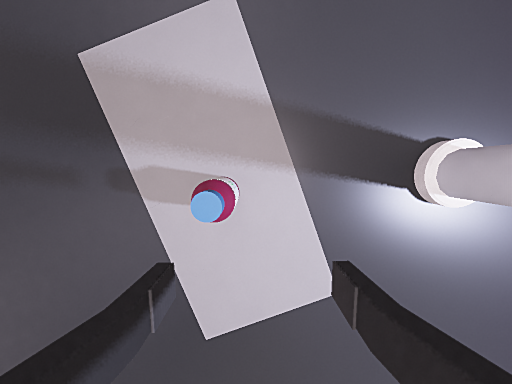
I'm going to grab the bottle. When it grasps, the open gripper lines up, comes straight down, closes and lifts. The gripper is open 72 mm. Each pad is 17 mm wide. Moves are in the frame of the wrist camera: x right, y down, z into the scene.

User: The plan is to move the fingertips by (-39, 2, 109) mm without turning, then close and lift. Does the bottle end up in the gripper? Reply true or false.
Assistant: false

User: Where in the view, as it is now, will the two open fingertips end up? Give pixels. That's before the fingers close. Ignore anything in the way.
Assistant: (179, 234) and (251, 233)
